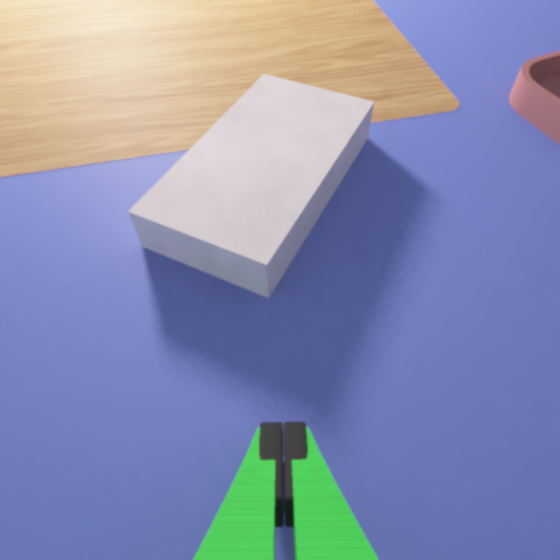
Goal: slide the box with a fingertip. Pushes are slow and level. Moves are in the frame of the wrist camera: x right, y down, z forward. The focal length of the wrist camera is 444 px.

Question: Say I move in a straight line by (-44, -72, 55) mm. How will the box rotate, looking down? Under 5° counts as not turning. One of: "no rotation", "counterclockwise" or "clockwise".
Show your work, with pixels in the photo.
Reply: The push goes from (283, 433) to (188, 238).
In the photo, it goes mostly up.
The center of mass is at (265, 169). Projected to the push's height, it's at (266, 178).
The push's line passes left of the center of mass.
Pushing up, left of the center of mass, turns it clockwise.
Answer: clockwise
